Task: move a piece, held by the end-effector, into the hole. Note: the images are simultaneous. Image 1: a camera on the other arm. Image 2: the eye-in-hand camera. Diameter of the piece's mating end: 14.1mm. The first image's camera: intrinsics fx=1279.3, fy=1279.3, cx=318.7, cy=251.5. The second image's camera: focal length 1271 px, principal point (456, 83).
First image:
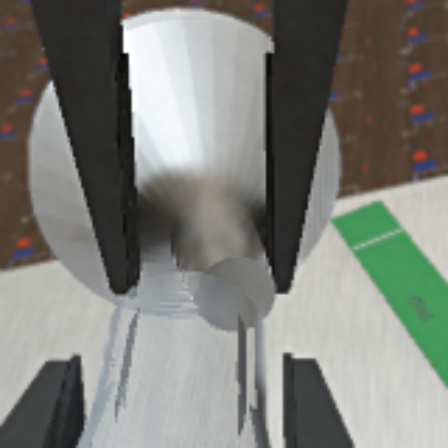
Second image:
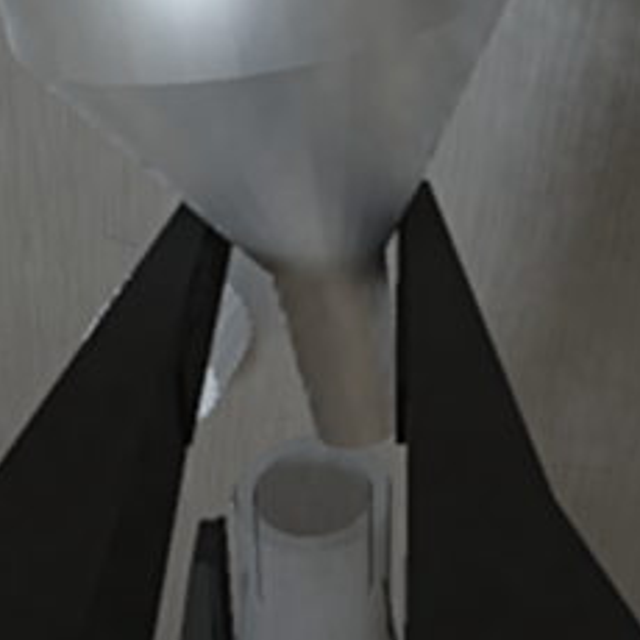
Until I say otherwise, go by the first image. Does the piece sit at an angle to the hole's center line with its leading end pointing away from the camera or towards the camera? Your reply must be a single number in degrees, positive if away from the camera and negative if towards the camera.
-8
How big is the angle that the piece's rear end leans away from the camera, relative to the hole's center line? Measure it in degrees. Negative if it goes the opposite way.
+8
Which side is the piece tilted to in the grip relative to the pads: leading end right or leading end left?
right
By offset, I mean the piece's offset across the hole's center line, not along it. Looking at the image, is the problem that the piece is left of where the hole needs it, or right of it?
It's right of it.
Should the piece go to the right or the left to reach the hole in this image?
The left
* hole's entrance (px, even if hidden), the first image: (187, 340)
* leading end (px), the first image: (236, 294)
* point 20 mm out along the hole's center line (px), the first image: (194, 268)
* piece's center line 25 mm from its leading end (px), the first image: (212, 234)
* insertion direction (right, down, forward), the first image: [0.04, 0.46, -0.89]
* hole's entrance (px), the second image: (313, 491)
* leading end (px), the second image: (360, 421)
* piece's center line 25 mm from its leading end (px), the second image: (325, 246)
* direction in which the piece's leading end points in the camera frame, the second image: [0.14, 0.92, 0.35]
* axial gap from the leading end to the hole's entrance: 11.9 mm
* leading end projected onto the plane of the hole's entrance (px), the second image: (360, 491)
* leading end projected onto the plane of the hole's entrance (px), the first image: (234, 339)
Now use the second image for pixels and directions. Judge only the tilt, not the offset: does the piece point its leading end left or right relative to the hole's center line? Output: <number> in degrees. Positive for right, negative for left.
+9
